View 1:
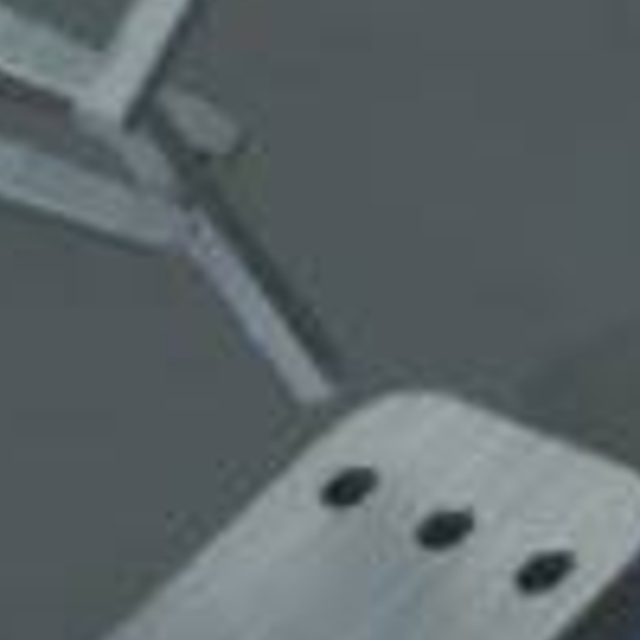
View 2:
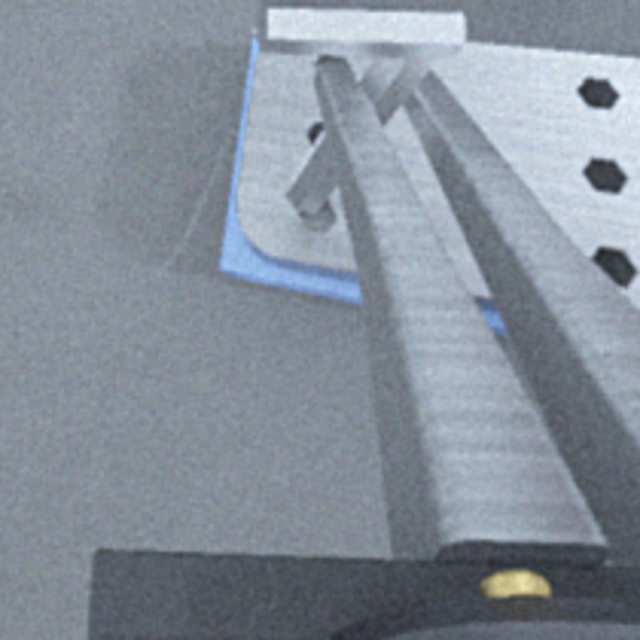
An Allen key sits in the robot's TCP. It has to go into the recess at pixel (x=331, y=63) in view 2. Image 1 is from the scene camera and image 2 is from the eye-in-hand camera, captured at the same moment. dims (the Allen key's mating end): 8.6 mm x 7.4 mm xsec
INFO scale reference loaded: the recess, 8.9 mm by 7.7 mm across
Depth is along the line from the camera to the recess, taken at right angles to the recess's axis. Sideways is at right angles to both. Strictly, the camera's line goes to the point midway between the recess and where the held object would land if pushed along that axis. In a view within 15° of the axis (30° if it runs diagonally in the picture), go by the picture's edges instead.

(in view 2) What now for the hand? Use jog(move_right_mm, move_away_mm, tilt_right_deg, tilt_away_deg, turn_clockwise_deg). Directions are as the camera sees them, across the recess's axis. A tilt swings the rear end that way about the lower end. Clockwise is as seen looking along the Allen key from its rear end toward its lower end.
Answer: jog(5.7, 40.5, -15, -8, 13)
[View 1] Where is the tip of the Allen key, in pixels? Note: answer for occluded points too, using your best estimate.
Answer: (321, 379)
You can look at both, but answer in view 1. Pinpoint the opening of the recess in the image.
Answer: (544, 570)
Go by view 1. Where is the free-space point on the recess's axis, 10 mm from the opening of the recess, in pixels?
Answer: (522, 515)
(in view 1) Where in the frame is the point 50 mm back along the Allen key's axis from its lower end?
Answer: (177, 180)
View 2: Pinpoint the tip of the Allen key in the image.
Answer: (303, 196)
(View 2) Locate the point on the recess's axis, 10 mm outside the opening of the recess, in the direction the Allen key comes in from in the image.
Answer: (332, 46)
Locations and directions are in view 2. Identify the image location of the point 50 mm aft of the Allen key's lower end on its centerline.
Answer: (379, 89)
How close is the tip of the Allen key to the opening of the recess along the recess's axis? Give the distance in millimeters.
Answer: 17 mm
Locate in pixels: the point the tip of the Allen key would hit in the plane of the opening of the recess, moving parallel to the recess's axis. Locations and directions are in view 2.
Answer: (304, 215)
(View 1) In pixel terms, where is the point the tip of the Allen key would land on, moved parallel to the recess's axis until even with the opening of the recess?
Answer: (359, 470)
